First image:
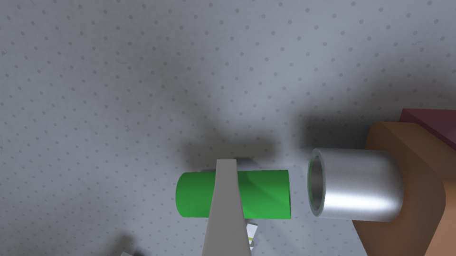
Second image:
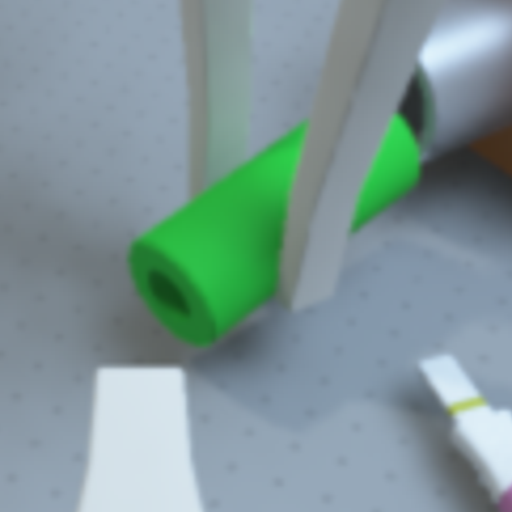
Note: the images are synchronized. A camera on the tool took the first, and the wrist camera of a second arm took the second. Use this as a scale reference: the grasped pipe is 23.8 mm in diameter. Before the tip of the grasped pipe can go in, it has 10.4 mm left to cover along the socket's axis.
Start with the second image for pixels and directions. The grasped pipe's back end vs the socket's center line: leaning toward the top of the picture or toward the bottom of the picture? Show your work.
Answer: Tip at [372, 144]
50 mm back along its center line: [192, 277]
If it were straight, that would be at [162, 231]
The difference has a component of 53.7 px toward the bottom of the picture
At about 5.38 px/mm, that's 53.7 / 5.38 = 10.0 mm
Its back end leans asin(10.0 / 50) = 12° that way, so its tip points toward the top of the picture
So: Down

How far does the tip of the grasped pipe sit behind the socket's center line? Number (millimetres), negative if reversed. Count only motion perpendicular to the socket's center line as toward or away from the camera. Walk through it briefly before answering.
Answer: The second image: tip at [372, 144], socket at [382, 97]
The first image: tip at [289, 193], socket at [314, 181]
Let g be the gap along the axis, d the offset away from the second image's camera, and s the offset downward in the second image
s ≈ 8.3 mm
In the second image it looks 4.9 mm out along the axis: 0.81 g + 0.59 d - 0.01 s = 4.9
In the first image it looks 6.7 mm across the axis (down is positive): -0.99 d + 0.12 s = 6.7
Solving: g = 10.3 mm, d = -5.8 mm
So: -5.8

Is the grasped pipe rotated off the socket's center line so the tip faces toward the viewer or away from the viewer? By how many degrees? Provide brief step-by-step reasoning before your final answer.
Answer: If it were straight, the grasped pipe would be seen about 55° from end-on
It's seen about 53° from end-on
Its back end leans 55 - 53 = 2° toward the viewer, so its tip points away from the viewer
So: Away, 2 degrees

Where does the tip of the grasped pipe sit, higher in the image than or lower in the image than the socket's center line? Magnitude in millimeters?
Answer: Lower, 8.3 mm
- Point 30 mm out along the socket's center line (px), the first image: [250, 177]
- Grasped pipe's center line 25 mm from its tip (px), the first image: [240, 194]
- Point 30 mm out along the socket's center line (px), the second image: [265, 143]
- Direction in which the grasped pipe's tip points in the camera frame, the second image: [0.74, -0.55, 0.38]
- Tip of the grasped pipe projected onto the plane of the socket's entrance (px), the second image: [412, 128]
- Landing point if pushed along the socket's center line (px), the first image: [311, 195]

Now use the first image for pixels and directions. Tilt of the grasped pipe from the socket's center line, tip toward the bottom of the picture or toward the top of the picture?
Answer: Up

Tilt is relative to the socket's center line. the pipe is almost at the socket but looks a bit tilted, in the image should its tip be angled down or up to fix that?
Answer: its tip should be angled down.
